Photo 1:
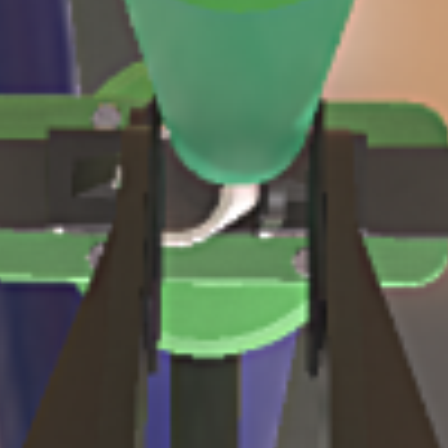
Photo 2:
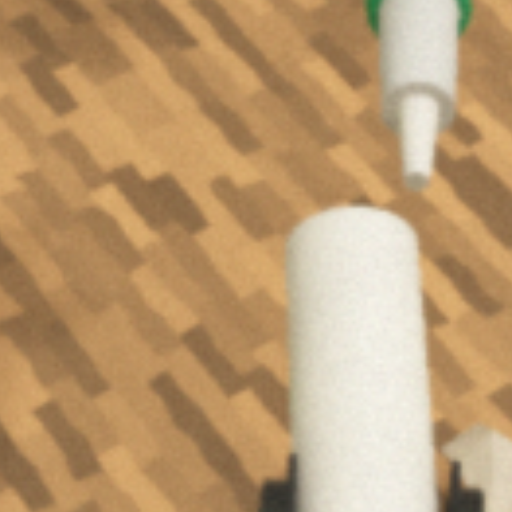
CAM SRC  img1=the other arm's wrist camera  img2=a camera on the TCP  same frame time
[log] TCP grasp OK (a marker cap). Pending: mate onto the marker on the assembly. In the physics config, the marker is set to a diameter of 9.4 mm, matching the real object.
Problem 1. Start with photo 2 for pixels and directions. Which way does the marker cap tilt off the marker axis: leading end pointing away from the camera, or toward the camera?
Toward
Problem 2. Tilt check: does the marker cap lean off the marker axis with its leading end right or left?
Left
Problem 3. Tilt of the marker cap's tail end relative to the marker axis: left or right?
Right
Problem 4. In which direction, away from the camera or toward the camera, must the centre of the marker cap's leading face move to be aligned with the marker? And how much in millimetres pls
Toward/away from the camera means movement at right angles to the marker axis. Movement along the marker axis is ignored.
Away, 2.9 mm
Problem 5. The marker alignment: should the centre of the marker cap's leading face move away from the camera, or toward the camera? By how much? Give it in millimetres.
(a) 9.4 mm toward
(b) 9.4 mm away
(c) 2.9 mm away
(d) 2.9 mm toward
c
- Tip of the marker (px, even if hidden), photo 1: [236, 149]
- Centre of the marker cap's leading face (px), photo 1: [174, 185]
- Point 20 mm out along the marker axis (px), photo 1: [236, 168]
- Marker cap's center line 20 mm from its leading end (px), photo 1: [193, 179]
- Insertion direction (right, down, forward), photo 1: [-0.03, -0.09, -1.00]
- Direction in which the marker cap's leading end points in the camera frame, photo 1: [-0.11, 0.03, -0.99]
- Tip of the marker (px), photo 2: [417, 181]
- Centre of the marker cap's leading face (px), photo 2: [351, 246]
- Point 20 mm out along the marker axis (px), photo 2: [415, 322]
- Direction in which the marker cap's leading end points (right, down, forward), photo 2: [-0.04, -0.90, 0.42]
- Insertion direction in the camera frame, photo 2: [0.04, -0.84, 0.53]
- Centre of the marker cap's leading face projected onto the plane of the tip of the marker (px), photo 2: [354, 161]
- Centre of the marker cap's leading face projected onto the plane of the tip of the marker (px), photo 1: [170, 174]
